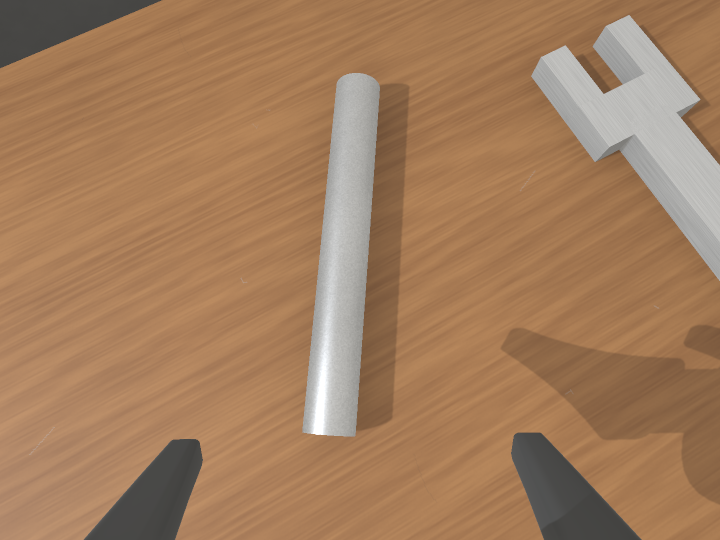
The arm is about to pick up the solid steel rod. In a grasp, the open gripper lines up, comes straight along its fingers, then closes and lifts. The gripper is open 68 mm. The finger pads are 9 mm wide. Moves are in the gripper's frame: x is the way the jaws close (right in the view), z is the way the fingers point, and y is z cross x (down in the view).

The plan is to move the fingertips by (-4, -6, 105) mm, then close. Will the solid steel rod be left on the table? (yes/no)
yes
